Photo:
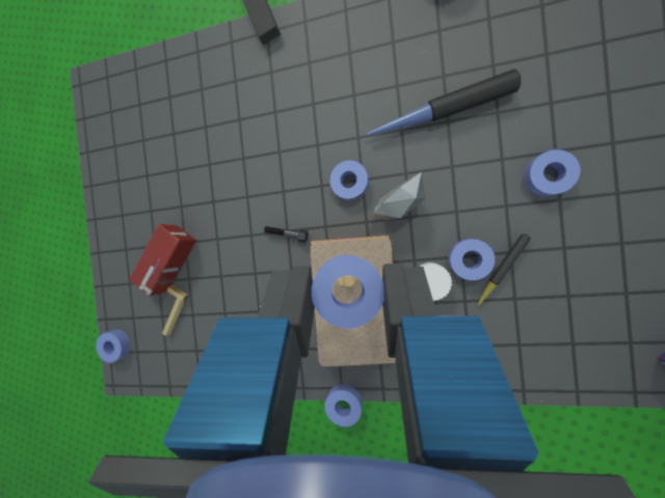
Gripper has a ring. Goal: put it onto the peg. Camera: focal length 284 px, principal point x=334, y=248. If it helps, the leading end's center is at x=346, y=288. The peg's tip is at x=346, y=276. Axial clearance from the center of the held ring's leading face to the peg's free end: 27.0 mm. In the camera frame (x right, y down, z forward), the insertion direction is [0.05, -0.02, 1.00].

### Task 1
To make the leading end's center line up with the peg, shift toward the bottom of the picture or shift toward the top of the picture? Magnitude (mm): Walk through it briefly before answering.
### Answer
Leading end at x=346, y=288, peg at x=346, y=276
Gap along the axis ≈ 27.0 mm
Pushed straight on, it lands at x=346, y=280
Its miss has a component of 3.3 px toward the bottom of the picture
Scale that way ≈ 1.86 px/mm
Offset = 3.3 / 1.86 = 1.8 mm
So: 1.8 mm up
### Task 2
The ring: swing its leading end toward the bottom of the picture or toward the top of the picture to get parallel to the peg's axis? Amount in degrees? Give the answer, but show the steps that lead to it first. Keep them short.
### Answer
Leading end at x=346, y=288
10 mm back along its center line: x=348, y=292
If it were straight, that would be at x=346, y=292
The difference has a component of 0.0 px toward the top of the picture
At about 2.46 px/mm, that's 0.0 / 2.46 = 0.0 mm
Its rear end leans asin(0.0 / 10) = 0° that way
So: 0°
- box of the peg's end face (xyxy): [337, 266, 356, 286]
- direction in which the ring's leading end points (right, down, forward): [-0.01, -0.02, 1.00]
